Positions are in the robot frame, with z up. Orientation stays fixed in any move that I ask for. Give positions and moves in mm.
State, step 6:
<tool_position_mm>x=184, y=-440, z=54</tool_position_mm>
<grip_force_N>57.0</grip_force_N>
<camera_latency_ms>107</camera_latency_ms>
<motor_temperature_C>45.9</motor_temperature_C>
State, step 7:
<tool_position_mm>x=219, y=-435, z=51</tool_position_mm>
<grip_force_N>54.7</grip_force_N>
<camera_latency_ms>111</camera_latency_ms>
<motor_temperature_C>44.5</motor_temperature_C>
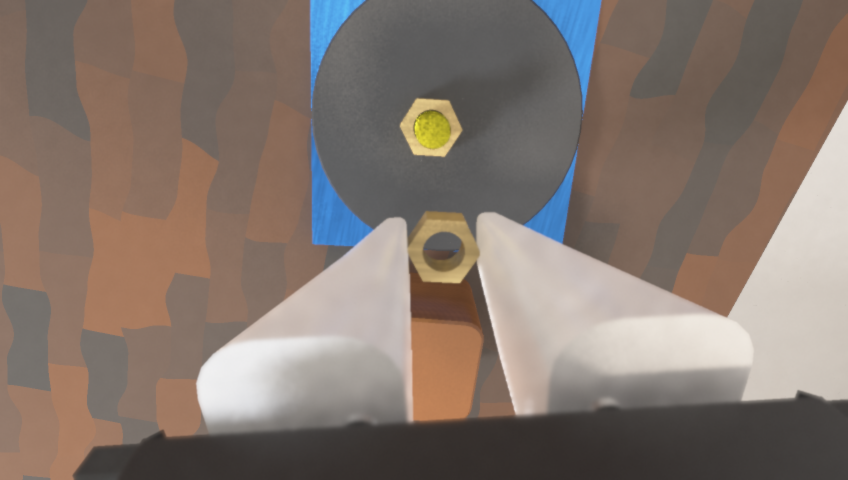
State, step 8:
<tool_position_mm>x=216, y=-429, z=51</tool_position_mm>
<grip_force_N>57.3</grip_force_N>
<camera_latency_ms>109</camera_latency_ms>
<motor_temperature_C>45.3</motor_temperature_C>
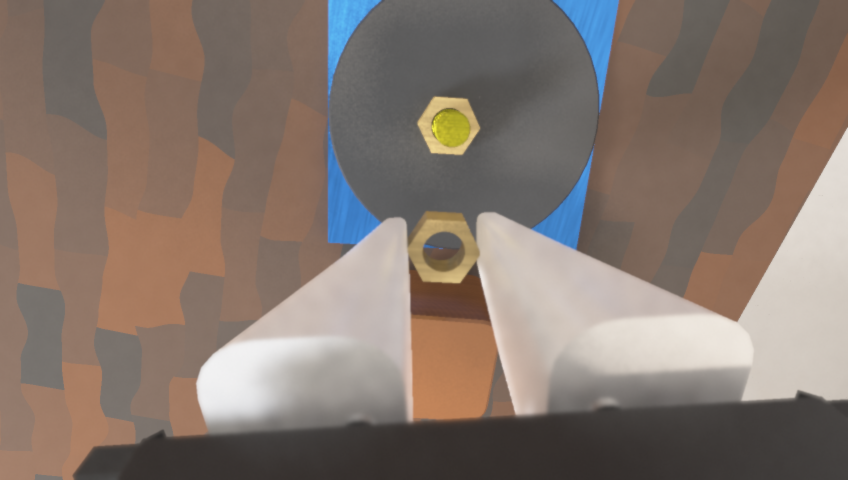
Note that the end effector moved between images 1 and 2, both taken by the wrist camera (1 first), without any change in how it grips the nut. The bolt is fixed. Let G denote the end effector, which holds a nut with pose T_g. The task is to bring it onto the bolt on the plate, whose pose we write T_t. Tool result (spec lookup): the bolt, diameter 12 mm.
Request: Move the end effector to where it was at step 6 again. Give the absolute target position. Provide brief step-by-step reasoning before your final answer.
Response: Now at x=216, y=-429, z=51
Move by x=-32, y=-11, z=3
x: 216 - 32 = 184
y: -429 - 11 = -440
z: 51 + 3 = 54
So: x=184, y=-440, z=54
